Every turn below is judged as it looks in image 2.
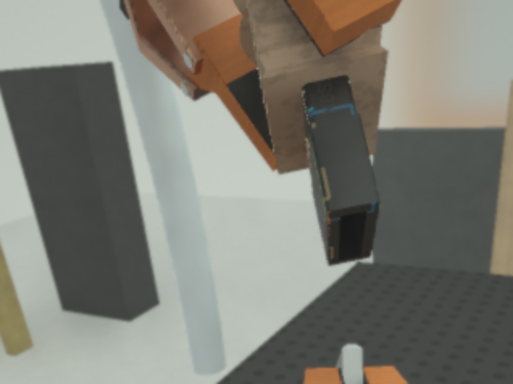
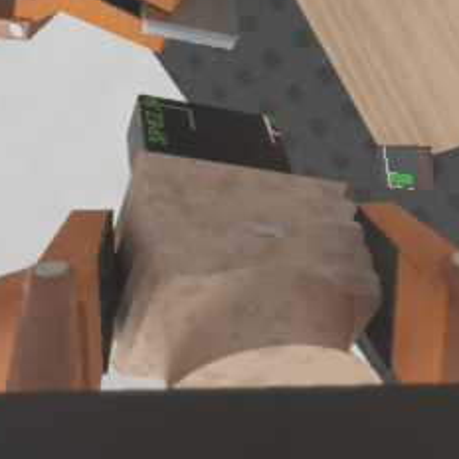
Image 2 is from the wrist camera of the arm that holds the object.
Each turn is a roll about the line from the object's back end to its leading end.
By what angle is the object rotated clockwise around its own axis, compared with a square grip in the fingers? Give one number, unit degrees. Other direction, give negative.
17

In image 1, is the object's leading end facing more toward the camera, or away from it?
toward
